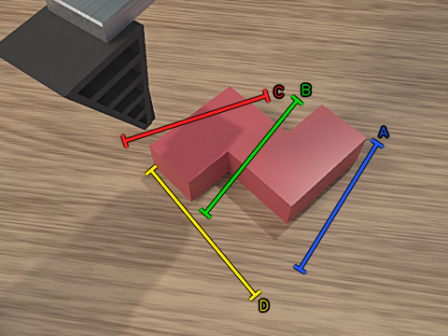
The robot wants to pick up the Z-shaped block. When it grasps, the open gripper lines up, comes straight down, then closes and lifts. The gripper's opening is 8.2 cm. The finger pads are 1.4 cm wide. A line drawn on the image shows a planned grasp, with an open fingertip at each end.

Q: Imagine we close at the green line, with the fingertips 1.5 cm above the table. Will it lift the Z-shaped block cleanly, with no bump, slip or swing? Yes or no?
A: Yes
